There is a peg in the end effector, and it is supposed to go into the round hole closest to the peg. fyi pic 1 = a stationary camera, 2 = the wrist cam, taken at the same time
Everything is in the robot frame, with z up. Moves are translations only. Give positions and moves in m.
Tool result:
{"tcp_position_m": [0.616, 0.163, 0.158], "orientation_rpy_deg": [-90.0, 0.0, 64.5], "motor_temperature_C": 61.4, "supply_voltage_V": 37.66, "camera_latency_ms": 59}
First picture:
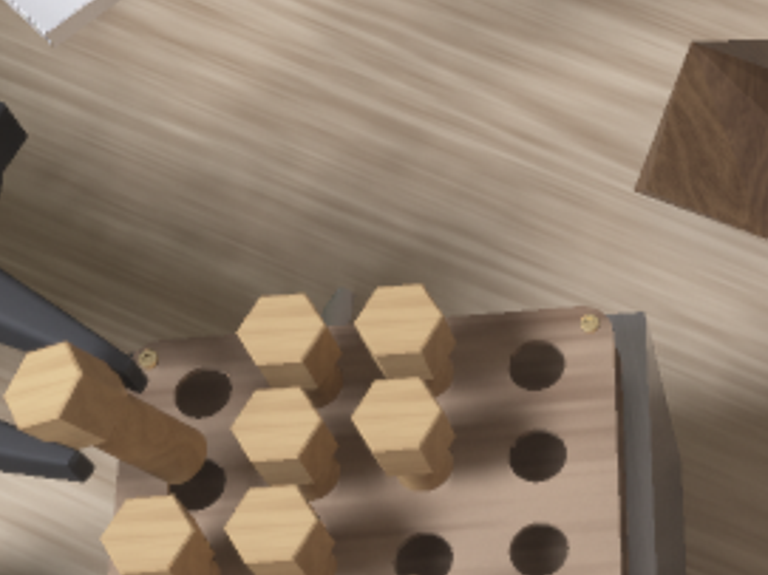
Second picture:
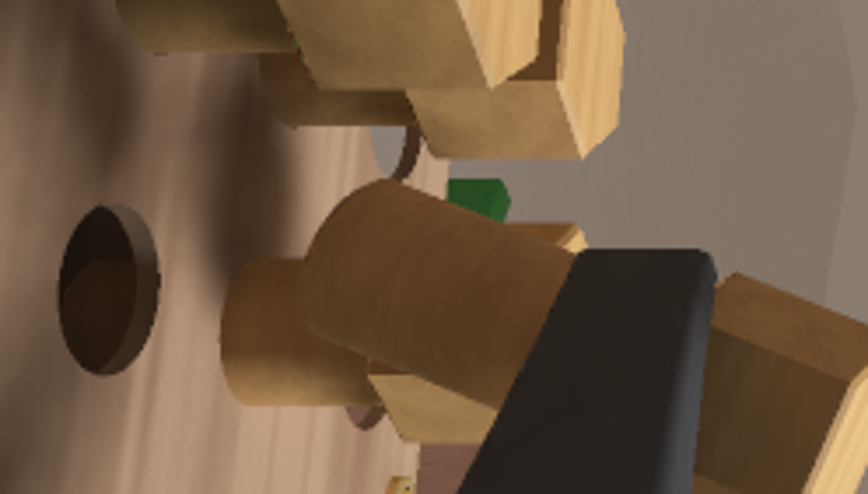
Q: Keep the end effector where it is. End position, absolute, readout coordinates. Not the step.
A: [0.616, 0.163, 0.158]
